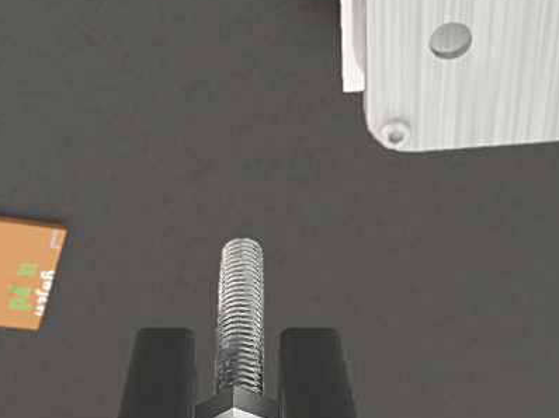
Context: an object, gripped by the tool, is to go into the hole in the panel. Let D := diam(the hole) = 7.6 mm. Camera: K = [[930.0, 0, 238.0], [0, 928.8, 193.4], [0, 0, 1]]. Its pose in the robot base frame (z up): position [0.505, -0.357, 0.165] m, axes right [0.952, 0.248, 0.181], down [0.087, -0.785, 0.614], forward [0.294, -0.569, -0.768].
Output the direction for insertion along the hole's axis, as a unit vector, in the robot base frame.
[0.17, 0.06, -0.98]
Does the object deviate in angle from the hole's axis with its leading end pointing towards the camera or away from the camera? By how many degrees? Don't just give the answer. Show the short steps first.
If it were straight, the object would be seen about 43° from end-on
It's seen about 34° from end-on
Its tail end leans 43 - 34 = 9° towards the camera, so its leading end points away from the camera
Final answer: 9° away
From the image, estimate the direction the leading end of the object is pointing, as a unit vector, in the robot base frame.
[0.22, -0.09, -0.97]
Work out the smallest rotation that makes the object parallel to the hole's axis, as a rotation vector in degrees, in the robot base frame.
[8, 3, 2]
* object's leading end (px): (242, 254)
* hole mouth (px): (450, 41)
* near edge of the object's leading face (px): (237, 237)
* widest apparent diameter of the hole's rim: 44 px
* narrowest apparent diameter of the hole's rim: 36 px
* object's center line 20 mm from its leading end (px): (240, 343)
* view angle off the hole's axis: 33°
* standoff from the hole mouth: 46.2 mm
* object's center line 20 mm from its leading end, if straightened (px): (242, 362)
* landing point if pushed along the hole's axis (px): (241, 79)
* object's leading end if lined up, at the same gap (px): (509, 211)
